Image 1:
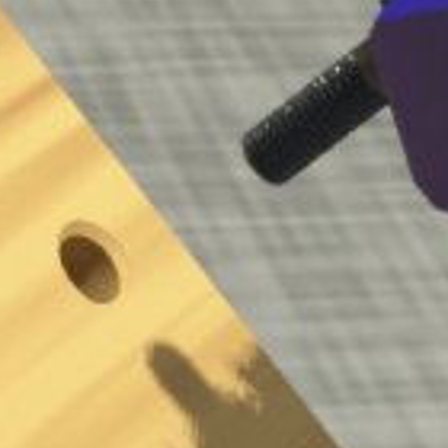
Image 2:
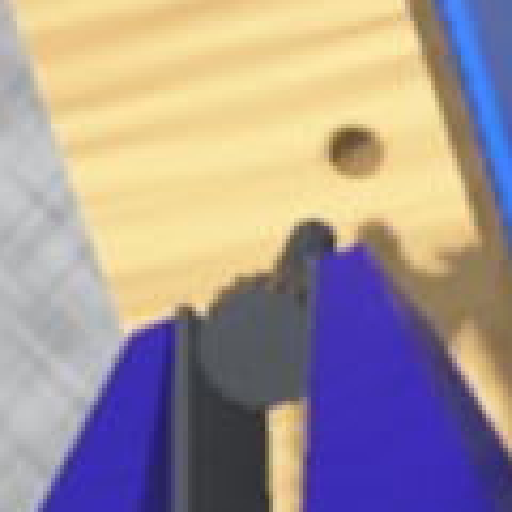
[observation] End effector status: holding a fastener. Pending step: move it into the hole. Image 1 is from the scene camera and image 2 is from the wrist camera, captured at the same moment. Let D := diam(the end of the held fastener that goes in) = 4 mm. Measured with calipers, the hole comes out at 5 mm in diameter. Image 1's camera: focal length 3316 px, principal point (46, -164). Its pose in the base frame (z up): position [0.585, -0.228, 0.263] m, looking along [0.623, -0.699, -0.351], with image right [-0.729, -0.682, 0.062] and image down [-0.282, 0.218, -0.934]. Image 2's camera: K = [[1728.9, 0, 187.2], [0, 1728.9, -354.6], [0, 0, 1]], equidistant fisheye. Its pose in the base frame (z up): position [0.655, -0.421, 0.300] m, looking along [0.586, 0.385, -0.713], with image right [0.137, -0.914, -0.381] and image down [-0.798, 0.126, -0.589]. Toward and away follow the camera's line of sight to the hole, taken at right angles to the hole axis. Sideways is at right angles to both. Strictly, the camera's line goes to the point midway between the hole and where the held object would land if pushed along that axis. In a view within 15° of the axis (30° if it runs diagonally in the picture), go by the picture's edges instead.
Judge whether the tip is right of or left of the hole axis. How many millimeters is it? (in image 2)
Left, 0.1 mm
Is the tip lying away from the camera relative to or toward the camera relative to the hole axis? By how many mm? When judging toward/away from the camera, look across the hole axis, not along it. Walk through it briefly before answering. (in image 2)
Image 2: tip at (314, 239), hole at (354, 156)
Image 1: tip at (264, 158), hole at (96, 264)
Let g be the gap along the axis, d the offset away from image 2's camera, and s the offset to the right in image 2
s ≈ -0.1 mm
In image 2 it looks 7.4 mm out along the axis: 0.36 g + 0.93 d = 7.4
In image 1 it looks 12.0 mm out along the axis: 0.79 g - 0.4 d + 0.47 s = 12.0
Solving: g = 16.1 mm, d = 1.7 mm
=> Away, 1.7 mm
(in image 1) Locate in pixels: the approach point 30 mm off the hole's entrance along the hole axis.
(413, 16)
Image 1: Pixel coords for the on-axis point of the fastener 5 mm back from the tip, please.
(319, 116)
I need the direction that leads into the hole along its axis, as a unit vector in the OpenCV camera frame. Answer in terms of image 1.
[-0.61, 0.56, 0.56]
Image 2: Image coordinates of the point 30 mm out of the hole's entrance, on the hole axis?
(292, 290)
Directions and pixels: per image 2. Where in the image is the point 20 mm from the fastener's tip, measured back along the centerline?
(264, 344)
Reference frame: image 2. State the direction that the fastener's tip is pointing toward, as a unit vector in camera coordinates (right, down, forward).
[0.24, -0.05, 0.97]
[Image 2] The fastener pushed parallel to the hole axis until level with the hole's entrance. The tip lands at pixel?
(345, 171)
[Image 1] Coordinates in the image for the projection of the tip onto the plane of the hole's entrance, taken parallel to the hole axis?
(99, 286)
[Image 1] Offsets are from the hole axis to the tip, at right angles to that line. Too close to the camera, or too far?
Too close.
